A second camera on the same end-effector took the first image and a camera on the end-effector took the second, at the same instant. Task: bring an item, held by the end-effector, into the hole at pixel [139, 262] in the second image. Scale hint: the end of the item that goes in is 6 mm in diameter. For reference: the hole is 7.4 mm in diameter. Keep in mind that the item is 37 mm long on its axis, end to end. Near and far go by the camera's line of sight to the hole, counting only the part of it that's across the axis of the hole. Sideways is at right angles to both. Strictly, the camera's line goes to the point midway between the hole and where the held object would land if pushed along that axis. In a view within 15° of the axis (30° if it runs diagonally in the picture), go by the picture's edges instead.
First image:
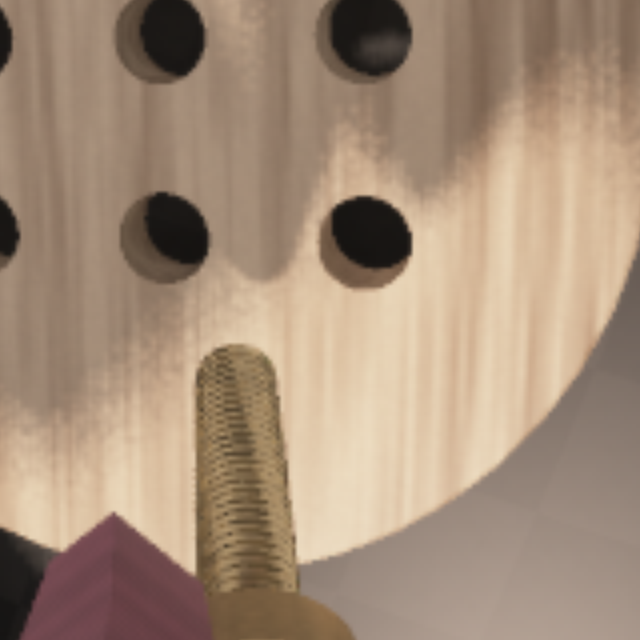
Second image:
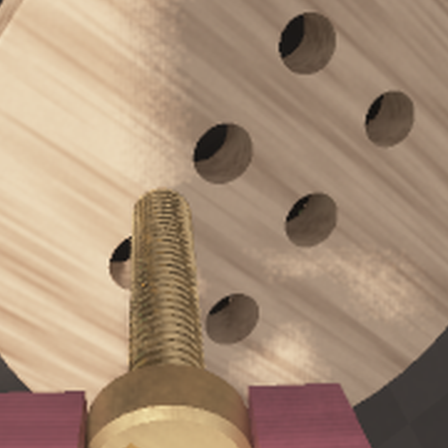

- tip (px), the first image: (235, 377)
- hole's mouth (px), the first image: (364, 243)
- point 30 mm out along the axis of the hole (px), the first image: (298, 351)
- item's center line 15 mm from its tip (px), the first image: (242, 493)
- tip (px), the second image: (161, 213)
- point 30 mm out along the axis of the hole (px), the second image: (242, 412)
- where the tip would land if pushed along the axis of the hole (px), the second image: (129, 175)
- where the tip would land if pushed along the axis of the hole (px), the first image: (264, 339)
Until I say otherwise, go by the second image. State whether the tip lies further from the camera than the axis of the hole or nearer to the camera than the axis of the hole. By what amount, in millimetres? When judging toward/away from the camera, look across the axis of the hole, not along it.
10 mm nearer
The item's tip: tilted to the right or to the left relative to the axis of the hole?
right
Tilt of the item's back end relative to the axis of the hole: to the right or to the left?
left
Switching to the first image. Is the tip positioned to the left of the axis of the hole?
yes
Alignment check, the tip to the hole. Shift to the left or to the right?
right
